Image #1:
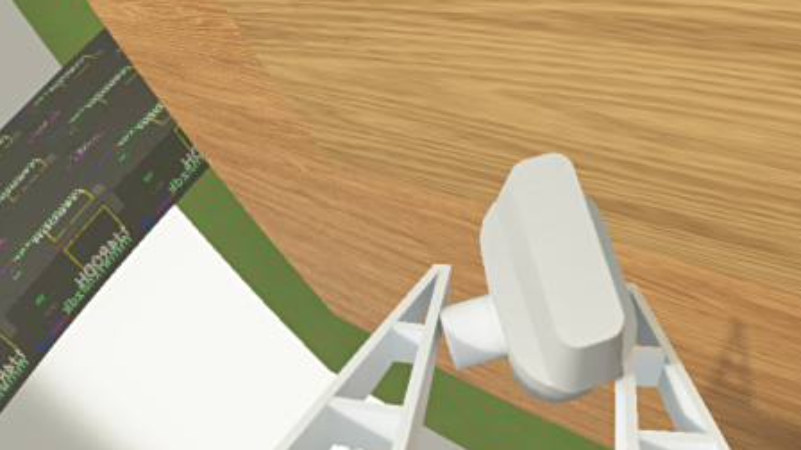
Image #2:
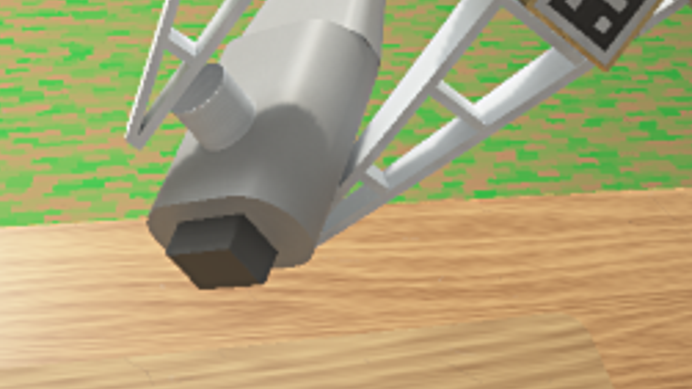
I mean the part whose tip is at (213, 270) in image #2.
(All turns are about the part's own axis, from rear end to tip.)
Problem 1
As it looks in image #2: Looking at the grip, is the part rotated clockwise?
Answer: yes
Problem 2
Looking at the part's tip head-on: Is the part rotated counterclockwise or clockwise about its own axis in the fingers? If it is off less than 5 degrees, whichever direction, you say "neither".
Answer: clockwise
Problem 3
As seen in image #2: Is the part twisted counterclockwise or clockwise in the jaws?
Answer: clockwise
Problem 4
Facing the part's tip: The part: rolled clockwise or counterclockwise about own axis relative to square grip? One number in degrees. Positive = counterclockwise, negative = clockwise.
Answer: -22.6
